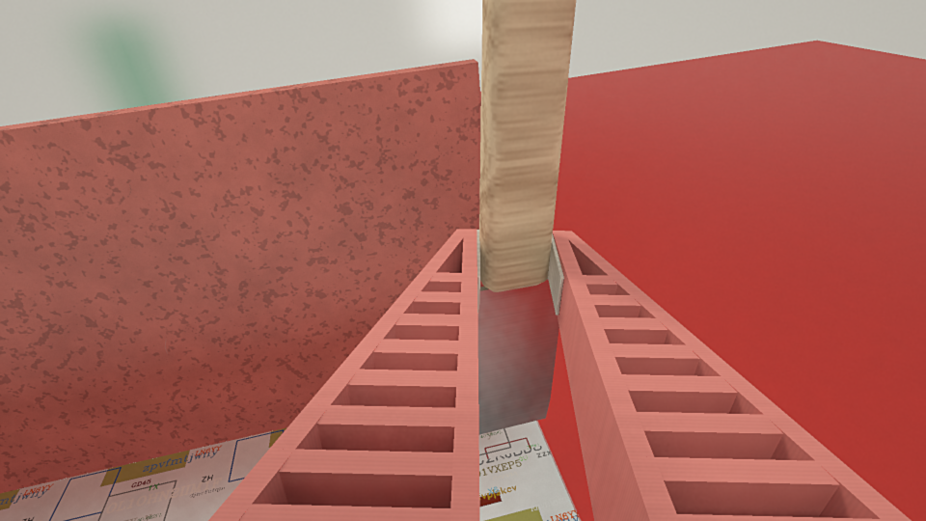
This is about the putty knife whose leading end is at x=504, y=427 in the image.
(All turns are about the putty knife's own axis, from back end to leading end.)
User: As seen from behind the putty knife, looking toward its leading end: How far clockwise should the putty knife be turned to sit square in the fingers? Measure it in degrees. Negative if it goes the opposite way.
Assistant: +17
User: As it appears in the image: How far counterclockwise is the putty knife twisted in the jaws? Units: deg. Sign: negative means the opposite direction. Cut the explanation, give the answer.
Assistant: +17
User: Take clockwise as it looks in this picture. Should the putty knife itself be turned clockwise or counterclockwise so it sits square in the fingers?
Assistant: clockwise
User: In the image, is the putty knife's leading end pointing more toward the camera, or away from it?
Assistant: away
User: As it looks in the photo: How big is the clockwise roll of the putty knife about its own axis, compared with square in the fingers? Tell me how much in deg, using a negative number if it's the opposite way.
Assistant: -17
